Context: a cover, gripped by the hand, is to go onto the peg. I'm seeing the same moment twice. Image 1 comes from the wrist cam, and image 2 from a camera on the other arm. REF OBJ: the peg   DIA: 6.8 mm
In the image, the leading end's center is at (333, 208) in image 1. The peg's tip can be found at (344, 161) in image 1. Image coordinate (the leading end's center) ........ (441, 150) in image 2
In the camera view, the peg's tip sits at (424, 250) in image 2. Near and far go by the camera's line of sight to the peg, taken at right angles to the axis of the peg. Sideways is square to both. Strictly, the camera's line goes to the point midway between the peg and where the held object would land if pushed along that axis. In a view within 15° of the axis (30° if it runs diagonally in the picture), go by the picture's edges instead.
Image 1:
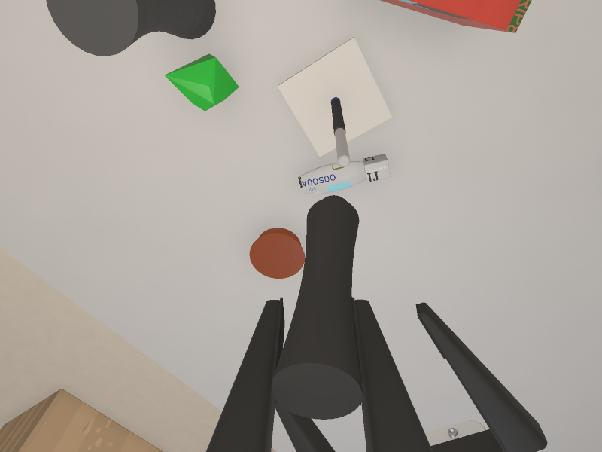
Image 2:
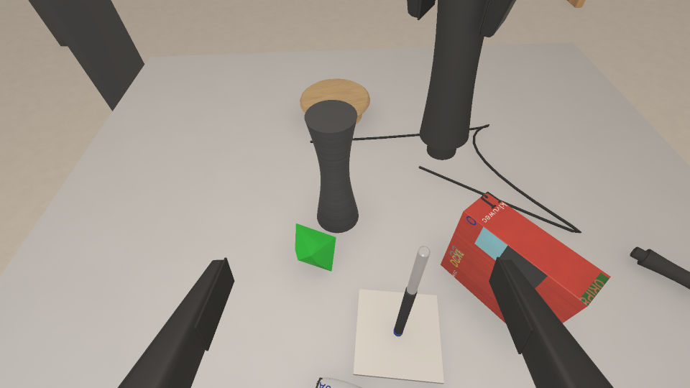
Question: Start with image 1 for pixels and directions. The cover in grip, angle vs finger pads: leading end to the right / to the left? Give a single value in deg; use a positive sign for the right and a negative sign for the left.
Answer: 5

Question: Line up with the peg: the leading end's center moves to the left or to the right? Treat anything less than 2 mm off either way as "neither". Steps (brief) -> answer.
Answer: Leading end at (333, 208), peg at (344, 161)
Gap along the axis ≈ 66.7 mm
Pushed straight on, it lands at (330, 150)
Its miss has a component of 12.4 px to the left
Scale that way ≈ 1.87 px/mm
Offset = 12.4 / 1.87 = 6.6 mm
Answer: right

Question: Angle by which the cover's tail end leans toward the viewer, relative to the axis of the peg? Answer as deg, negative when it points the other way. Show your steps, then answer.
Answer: If it were straight, the cover would be seen about 28° from end-on
It's seen about 30° from end-on
Its tail end leans 30 - 28 = 2° away from the viewer, so its leading end points toward the viewer
Answer: -2

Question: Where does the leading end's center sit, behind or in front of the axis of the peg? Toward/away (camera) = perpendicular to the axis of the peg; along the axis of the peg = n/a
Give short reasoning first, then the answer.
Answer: Image 1: leading end at (333, 208), peg at (344, 161)
Image 2: leading end at (441, 150), peg at (424, 250)
Let g be the gap along the axis, d the offset away from image 1's camera, and s the offset to the right in image 1
s ≈ -6.7 mm
In image 1 it looks 16.8 mm out along the axis: 0.36 g + 0.93 d + 0.04 s = 16.8
In image 2 it looks 41.6 mm out along the axis: 0.52 g - 0.85 d - 0.06 s = 41.6
Solving: g = 66.9 mm, d = -7.5 mm
Answer: in front
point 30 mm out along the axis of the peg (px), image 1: (347, 184)
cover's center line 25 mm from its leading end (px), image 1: (330, 246)
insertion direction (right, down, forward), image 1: [0.05, -0.51, 0.86]
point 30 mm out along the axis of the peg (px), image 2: (434, 219)
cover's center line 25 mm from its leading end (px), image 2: (449, 99)
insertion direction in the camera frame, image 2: [0.02, 0.63, 0.78]
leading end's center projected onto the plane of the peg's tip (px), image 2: (417, 235)
